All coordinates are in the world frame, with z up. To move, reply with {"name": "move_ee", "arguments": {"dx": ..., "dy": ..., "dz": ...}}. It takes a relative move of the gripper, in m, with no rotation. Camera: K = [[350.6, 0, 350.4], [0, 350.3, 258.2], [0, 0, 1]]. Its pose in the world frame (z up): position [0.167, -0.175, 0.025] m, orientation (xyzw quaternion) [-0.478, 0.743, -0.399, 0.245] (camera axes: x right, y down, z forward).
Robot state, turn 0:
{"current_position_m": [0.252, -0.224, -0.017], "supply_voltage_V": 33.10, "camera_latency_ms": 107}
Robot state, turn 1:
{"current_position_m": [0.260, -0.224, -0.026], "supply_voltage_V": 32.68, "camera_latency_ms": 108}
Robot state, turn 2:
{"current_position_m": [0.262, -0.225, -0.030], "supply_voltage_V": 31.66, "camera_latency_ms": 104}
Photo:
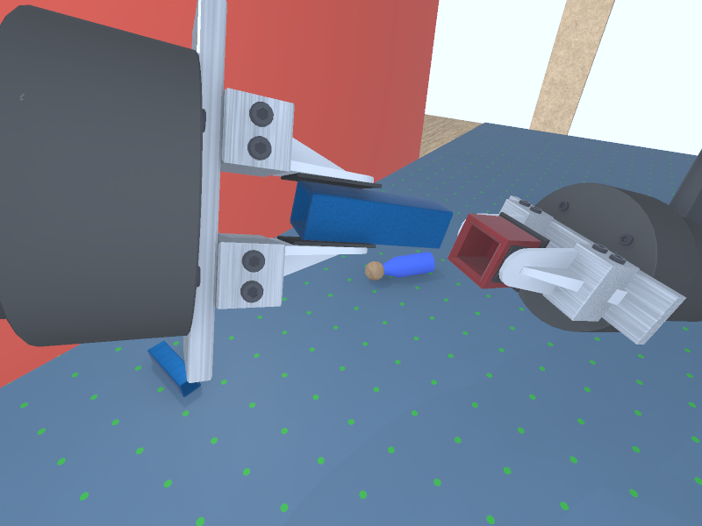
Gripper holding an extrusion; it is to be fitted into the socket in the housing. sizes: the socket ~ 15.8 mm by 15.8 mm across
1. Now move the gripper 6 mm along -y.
{"name": "move_ee", "arguments": {"dx": 0.000, "dy": -0.006, "dz": 0.000}}
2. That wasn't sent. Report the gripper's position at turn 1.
[0.260, -0.224, -0.026]
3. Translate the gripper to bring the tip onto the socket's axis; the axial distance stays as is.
{"name": "move_ee", "arguments": {"dx": -0.006, "dy": 0.002, "dz": -0.008}}
